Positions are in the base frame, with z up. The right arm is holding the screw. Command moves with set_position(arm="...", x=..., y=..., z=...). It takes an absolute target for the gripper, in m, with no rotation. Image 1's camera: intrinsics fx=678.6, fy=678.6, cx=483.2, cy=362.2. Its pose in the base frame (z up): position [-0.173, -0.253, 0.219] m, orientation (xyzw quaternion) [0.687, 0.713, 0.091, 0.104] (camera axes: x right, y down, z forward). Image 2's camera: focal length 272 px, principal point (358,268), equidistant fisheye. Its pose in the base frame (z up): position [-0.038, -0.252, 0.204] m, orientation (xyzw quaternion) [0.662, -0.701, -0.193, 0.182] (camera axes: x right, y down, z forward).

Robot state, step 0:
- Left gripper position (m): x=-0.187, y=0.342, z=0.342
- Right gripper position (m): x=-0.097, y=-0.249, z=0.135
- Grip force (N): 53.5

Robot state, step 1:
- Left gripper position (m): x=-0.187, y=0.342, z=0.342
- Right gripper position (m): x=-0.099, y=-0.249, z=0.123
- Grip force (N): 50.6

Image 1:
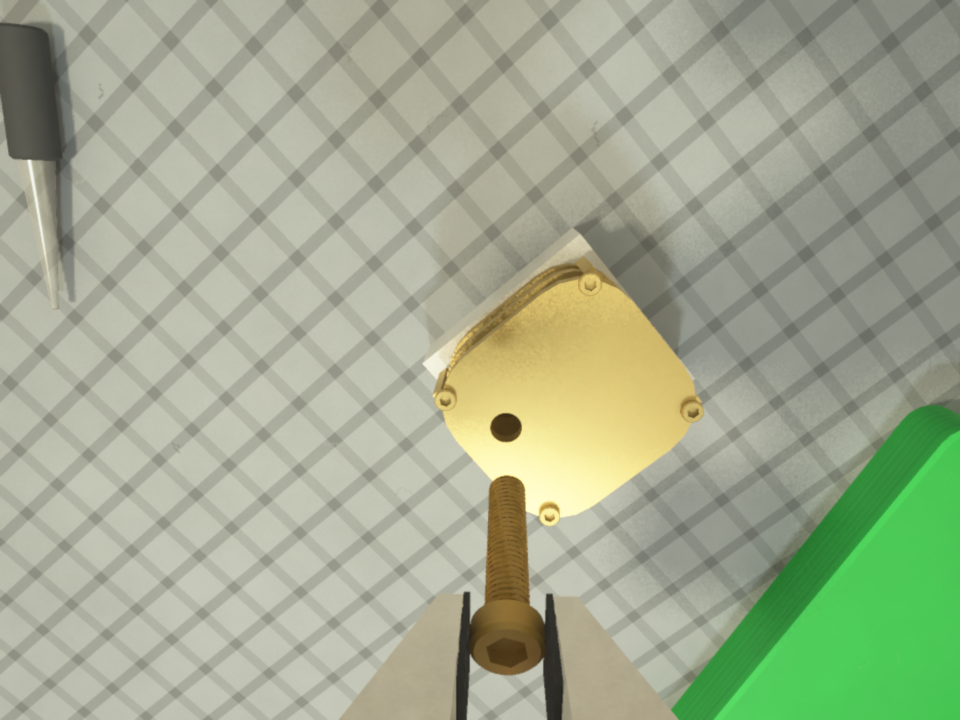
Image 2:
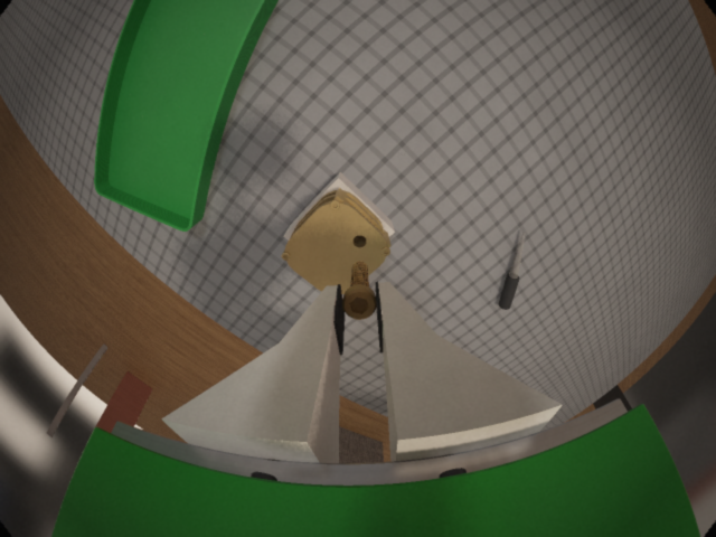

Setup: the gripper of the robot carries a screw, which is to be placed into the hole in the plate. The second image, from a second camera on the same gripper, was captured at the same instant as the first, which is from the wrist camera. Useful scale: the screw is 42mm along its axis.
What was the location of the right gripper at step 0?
x=-0.097, y=-0.249, z=0.135

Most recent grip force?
50.6 N

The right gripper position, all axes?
x=-0.099, y=-0.249, z=0.123

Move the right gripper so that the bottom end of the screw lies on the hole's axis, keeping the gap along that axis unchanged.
set_position(arm="right", x=-0.100, y=-0.249, z=0.123)
